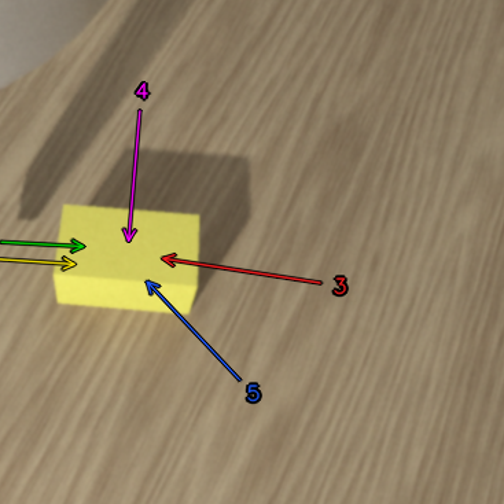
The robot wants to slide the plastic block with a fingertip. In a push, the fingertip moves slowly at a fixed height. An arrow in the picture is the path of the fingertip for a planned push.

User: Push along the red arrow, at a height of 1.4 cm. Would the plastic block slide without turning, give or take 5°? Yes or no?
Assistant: Yes
